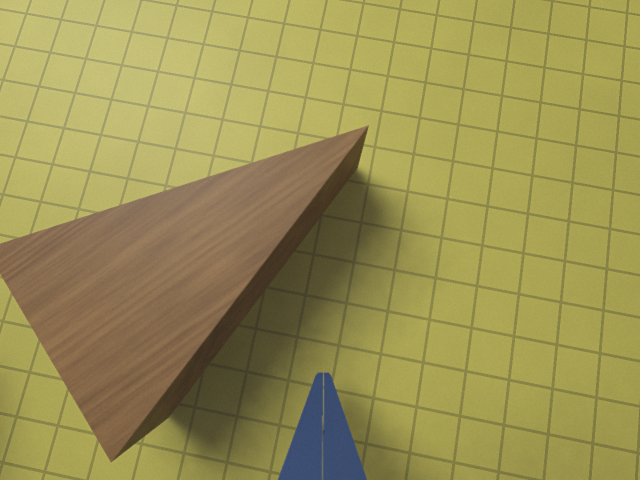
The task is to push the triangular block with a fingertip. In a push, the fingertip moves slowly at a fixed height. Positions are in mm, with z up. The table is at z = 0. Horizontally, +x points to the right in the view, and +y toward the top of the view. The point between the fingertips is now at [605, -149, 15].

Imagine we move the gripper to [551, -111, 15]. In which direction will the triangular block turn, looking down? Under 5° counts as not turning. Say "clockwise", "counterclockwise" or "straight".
straight
